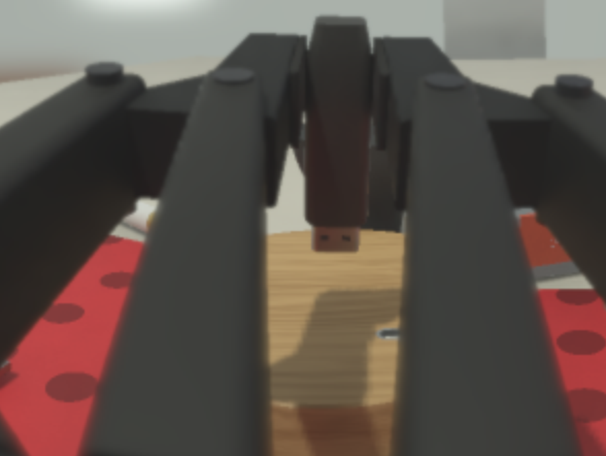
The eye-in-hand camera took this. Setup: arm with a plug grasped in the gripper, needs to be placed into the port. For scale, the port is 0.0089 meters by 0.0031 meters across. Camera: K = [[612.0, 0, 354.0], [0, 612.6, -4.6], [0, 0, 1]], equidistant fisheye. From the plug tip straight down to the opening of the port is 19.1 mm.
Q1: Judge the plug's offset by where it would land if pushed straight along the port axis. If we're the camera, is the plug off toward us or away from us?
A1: toward us

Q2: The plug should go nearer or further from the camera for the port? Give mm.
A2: Further, 2 mm.

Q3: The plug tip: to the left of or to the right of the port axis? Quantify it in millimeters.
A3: 12 mm left

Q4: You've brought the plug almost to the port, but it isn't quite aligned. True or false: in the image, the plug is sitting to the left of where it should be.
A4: True

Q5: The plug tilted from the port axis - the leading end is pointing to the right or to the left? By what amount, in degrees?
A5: 3° left

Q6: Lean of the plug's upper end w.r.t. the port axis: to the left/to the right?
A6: Right

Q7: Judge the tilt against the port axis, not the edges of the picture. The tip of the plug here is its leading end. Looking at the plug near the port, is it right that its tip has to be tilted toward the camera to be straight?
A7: Yes

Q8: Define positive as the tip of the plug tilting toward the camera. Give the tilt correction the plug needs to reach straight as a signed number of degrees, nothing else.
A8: 11
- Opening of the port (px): (403, 333)
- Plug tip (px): (335, 249)
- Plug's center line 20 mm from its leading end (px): (337, 148)
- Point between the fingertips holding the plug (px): (339, 68)
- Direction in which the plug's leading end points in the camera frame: [-0.03, 0.98, 0.18]
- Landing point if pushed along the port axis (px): (337, 340)
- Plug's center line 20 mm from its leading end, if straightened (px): (332, 140)
